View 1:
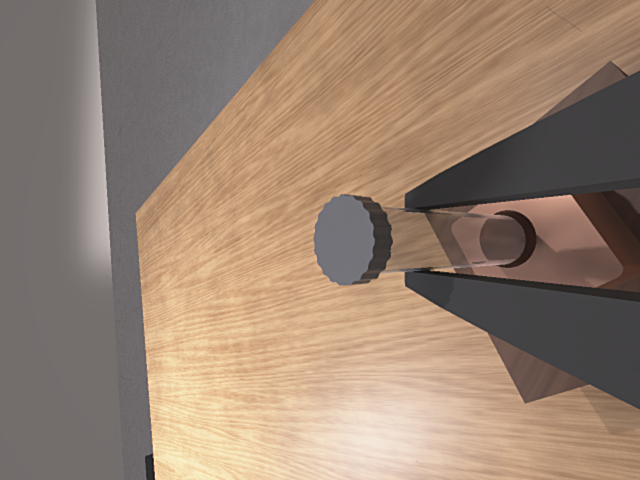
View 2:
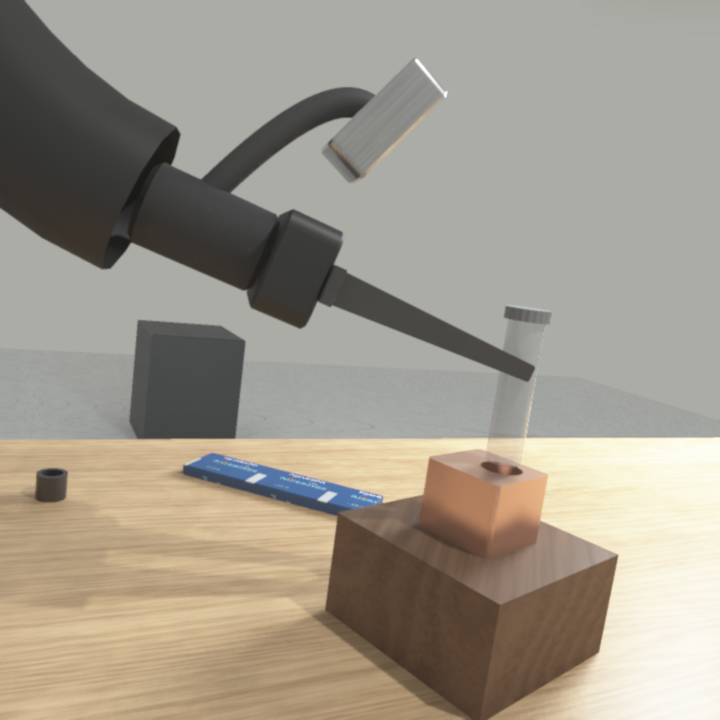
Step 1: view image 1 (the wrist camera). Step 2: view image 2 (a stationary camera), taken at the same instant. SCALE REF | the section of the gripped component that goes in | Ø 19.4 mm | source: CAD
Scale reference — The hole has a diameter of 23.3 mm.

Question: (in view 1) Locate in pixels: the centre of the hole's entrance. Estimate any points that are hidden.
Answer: (506, 239)
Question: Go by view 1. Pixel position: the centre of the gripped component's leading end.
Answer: (501, 239)
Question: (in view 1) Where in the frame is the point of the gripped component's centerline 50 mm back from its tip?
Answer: (423, 239)
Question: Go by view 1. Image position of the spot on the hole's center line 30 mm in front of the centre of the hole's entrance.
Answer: (464, 238)
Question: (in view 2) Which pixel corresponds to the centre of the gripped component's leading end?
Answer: (502, 462)
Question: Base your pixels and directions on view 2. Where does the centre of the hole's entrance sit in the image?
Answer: (501, 468)
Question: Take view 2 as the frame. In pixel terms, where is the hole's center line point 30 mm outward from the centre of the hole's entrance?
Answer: (510, 415)
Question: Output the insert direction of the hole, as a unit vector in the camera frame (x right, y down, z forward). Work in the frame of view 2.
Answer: [-0.13, 0.98, 0.15]
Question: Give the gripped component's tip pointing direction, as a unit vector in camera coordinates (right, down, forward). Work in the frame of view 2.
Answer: [-0.13, 0.98, 0.15]
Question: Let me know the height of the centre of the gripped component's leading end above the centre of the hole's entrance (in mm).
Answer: 3 mm
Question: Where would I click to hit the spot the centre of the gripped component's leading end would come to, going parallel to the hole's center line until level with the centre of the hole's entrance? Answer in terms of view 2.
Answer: (501, 468)
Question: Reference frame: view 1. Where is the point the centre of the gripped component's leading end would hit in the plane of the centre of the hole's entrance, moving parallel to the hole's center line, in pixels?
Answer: (505, 239)
